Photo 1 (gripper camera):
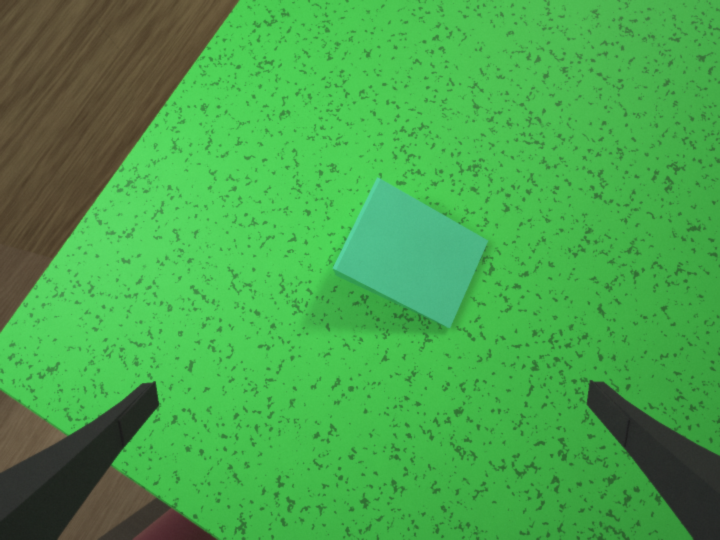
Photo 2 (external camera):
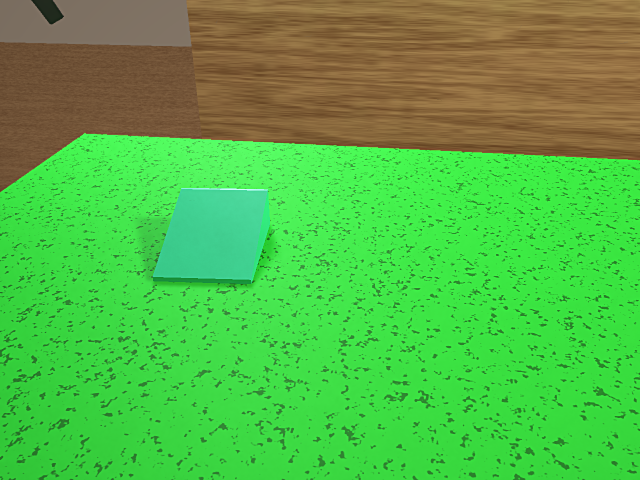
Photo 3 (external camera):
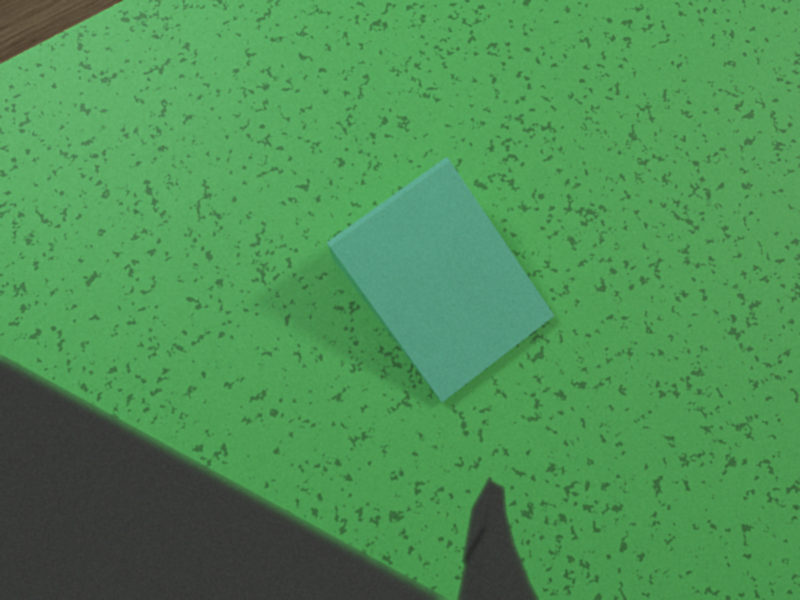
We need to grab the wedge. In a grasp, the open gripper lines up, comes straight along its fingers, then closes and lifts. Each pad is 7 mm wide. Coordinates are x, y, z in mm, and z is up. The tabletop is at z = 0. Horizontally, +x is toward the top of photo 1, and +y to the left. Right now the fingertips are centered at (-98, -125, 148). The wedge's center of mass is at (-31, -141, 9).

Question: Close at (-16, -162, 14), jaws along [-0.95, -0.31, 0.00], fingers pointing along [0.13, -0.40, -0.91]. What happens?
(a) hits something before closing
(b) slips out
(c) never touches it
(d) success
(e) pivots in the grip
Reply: b

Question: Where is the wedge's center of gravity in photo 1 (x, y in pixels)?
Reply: (398, 248)
